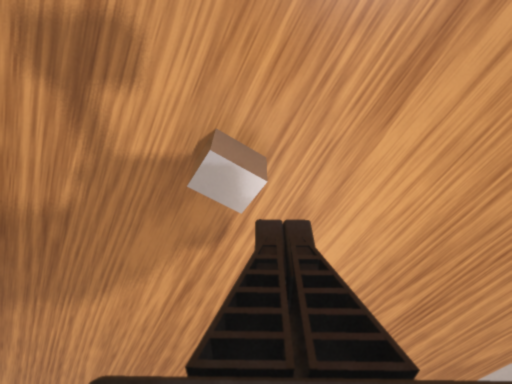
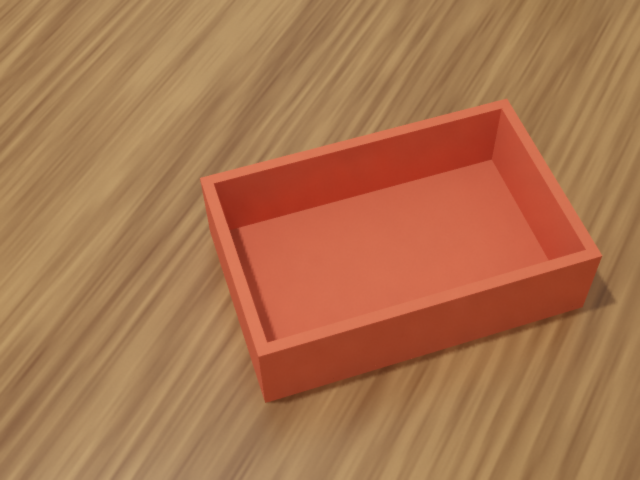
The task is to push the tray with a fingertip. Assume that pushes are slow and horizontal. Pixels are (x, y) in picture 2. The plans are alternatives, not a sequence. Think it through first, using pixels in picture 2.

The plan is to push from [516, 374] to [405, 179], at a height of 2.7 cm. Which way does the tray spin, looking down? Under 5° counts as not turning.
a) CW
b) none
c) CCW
Center of mass: [391, 250]
Looking along the push, its line passes 1.2 cm right of the center of mass.
Pushing on the right turns it counterclockwise.
Answer: c

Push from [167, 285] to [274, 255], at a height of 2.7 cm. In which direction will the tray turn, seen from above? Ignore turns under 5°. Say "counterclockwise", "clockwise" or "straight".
Center of mass: [391, 250]
Looking along the push, its line passes 0.1 cm left of the center of mass.
That leaves almost no lever to turn it.
Answer: straight

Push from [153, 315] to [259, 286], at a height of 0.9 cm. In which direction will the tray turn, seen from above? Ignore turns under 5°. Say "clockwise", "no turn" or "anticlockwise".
Center of mass: [391, 250]
Looking along the push, its line passes 0.2 cm left of the center of mass.
That leaves almost no lever to turn it.
Answer: no turn

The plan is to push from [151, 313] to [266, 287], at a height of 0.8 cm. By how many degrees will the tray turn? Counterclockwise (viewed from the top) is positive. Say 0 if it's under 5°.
Center of mass: [391, 250]
Looking along the push, its line passes 0.1 cm right of the center of mass.
That leaves almost no lever to turn it.
Answer: 0
